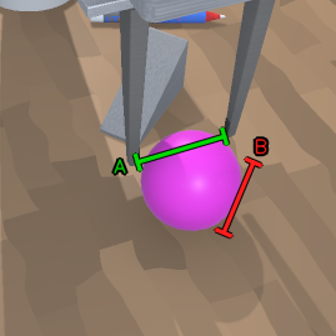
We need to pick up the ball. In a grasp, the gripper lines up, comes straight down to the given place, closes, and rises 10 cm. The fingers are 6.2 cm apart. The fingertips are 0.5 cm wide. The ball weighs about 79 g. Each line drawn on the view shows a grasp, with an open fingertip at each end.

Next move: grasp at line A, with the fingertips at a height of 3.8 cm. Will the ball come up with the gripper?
No.
